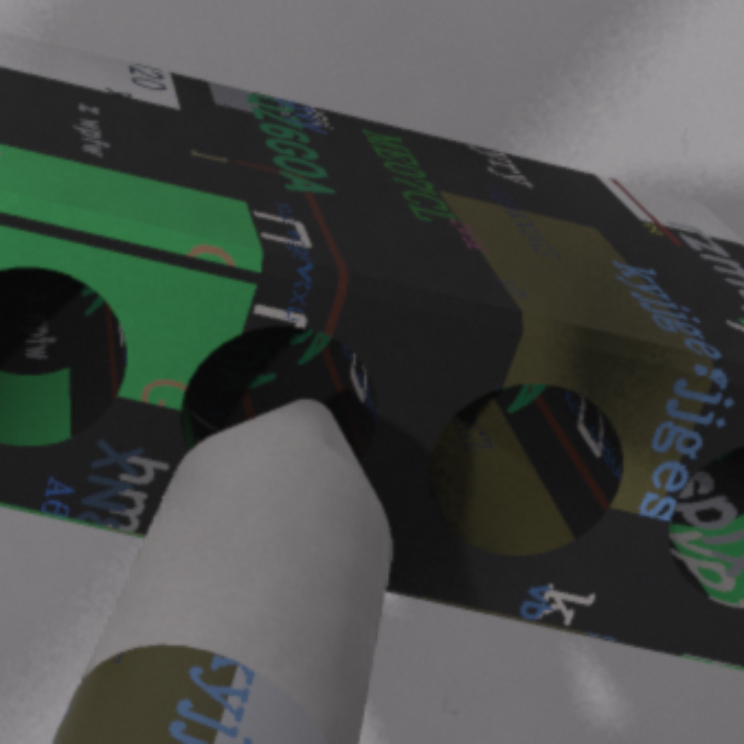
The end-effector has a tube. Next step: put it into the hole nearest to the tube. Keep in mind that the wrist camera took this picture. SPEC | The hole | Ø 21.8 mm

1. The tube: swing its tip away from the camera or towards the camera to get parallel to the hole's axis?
towards

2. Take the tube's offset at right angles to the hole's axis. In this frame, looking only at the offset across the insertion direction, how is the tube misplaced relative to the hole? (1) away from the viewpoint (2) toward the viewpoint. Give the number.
2

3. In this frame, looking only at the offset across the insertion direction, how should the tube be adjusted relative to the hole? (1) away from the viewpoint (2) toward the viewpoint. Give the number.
1

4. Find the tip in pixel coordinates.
(309, 421)

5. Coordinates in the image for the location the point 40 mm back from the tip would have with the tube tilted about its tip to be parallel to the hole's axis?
(407, 717)

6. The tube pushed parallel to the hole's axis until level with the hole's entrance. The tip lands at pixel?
(301, 395)

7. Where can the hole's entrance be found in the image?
(279, 415)

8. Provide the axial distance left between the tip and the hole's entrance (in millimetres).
5.1 mm
